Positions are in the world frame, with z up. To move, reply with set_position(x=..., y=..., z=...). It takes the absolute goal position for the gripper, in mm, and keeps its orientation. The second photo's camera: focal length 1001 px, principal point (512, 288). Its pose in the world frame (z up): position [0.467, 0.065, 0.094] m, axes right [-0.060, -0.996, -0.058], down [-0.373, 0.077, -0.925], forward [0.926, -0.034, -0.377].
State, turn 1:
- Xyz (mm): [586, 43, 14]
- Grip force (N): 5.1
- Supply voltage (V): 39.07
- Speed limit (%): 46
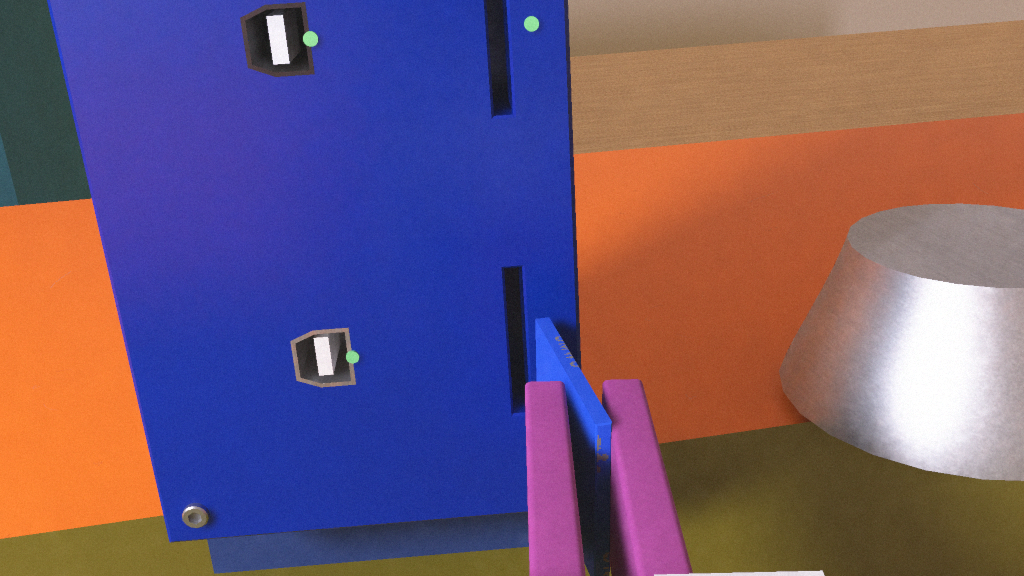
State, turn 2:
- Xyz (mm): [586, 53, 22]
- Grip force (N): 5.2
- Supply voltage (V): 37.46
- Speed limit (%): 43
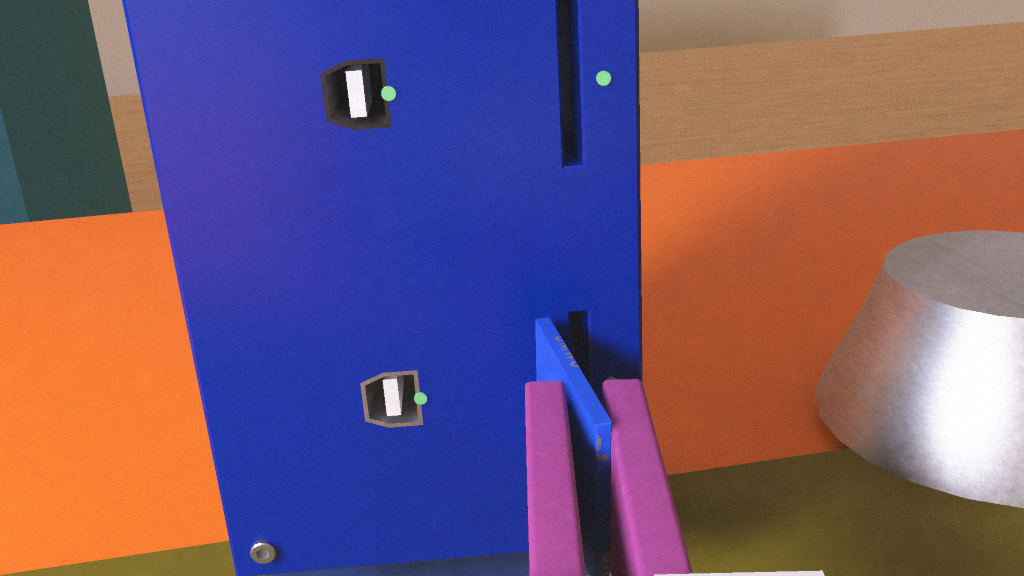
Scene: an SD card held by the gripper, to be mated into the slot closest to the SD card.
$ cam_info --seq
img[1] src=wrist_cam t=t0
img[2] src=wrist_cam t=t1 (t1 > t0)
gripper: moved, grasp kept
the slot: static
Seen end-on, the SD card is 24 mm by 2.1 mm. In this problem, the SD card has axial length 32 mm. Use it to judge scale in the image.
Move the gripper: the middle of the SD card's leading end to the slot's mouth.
set_position(x=588, y=47, z=21)
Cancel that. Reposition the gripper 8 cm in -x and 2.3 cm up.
set_position(x=506, y=53, z=45)
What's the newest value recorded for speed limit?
43%
